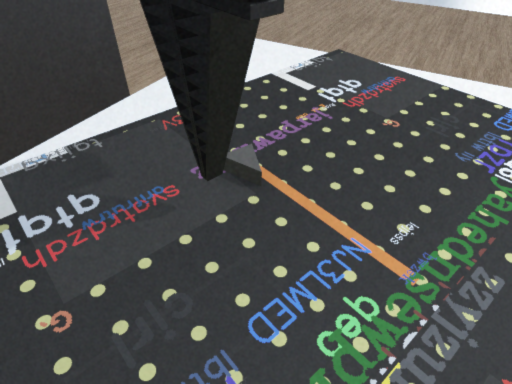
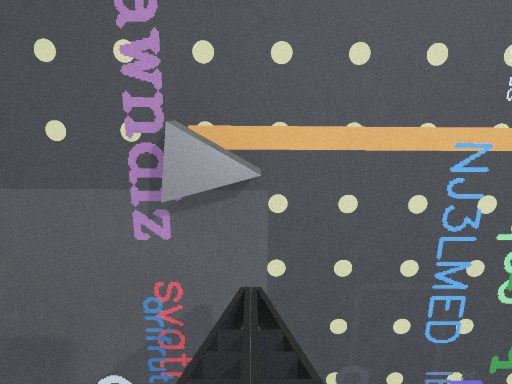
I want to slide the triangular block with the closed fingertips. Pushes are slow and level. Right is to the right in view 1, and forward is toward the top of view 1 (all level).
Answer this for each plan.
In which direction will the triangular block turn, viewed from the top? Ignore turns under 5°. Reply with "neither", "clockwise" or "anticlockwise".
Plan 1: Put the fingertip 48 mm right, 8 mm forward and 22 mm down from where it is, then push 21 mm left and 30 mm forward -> neither
